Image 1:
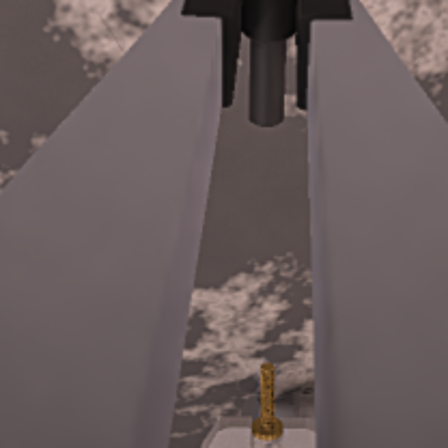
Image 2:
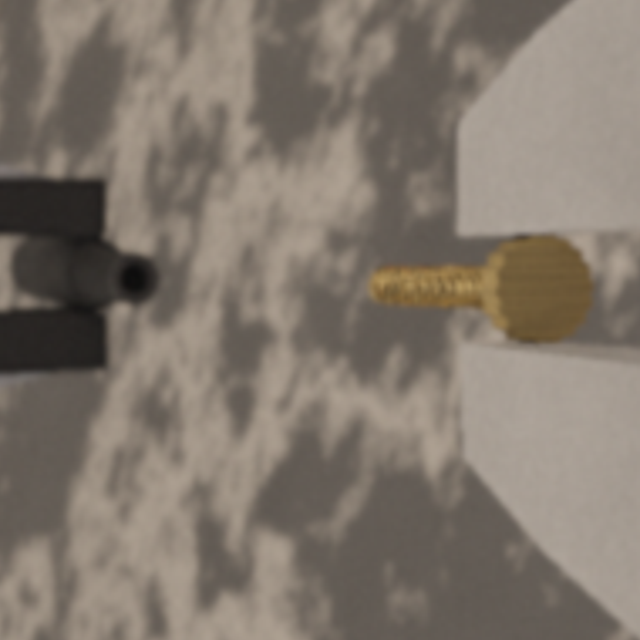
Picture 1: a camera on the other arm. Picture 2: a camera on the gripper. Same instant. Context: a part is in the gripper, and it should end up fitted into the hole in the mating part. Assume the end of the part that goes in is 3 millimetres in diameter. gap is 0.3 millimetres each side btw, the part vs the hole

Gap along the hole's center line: 68 mm
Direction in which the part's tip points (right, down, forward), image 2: [-0.52, 0.02, 0.86]
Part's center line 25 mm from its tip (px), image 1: (267, 429)
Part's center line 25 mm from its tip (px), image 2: (543, 288)
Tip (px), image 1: (267, 366)
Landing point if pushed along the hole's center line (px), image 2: (136, 263)
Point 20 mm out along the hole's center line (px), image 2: (188, 285)

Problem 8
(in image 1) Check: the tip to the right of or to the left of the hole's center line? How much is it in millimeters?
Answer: Right, 2 mm

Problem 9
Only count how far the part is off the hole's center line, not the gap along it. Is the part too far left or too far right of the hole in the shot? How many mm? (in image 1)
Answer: Right, 2 mm
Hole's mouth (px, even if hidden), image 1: (266, 119)
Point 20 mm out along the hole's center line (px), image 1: (263, 206)

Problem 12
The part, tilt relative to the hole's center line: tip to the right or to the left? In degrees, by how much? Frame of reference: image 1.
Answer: Left, 2°

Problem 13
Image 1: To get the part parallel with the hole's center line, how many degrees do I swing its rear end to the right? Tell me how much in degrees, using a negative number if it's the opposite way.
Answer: -2
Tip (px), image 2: (385, 285)
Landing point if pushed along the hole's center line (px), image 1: (276, 119)
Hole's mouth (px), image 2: (134, 278)

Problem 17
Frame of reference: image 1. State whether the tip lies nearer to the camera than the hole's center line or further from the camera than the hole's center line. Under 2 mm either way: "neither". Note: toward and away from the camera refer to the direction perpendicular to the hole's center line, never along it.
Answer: neither

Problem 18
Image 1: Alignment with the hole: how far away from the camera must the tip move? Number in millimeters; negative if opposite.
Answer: 0
